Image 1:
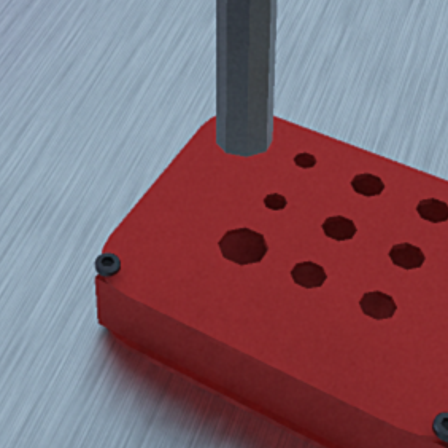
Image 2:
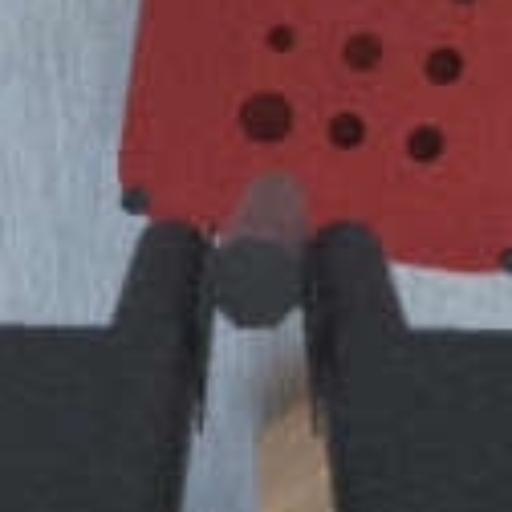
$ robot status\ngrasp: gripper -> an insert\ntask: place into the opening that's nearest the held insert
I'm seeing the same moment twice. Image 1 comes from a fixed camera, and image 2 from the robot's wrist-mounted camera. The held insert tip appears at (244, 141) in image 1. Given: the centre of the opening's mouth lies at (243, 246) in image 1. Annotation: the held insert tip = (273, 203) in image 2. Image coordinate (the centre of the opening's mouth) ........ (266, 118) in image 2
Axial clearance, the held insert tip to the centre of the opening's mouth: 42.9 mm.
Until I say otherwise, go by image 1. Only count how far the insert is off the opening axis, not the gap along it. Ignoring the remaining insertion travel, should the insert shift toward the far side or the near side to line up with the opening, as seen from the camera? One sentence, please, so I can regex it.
It should shift toward the far side.
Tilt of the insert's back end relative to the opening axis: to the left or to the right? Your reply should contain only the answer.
left
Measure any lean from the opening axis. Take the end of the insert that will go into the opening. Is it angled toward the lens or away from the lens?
Toward the lens
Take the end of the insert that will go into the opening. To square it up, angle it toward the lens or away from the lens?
Away from the lens
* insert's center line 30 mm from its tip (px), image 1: (246, 26)
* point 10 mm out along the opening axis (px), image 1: (245, 220)
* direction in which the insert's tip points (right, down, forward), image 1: [0.08, 0.83, 0.55]
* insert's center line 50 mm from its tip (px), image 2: (259, 266)
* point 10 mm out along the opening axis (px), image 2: (268, 129)
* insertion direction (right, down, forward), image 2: [0.01, -0.28, 0.96]
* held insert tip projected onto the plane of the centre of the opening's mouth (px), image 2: (265, 141)
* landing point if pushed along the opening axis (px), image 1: (235, 261)
